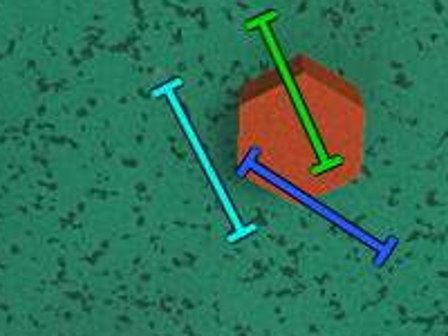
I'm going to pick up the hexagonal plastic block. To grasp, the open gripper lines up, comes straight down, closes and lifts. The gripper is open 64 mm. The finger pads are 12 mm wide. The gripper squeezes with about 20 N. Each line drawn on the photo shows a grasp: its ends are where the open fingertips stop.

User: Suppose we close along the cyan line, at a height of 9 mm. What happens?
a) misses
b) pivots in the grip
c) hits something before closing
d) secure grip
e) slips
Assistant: a
